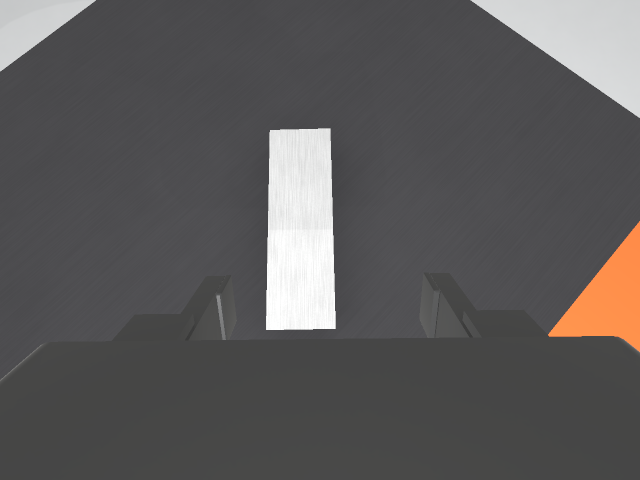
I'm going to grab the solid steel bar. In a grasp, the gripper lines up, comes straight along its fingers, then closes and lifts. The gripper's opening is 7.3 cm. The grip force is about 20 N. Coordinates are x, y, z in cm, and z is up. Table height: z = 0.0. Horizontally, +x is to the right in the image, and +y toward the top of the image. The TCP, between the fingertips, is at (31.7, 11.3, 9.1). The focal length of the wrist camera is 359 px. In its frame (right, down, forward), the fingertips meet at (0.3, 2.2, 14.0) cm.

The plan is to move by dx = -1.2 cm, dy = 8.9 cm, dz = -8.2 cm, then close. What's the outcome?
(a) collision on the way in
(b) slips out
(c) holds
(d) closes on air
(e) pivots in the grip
e
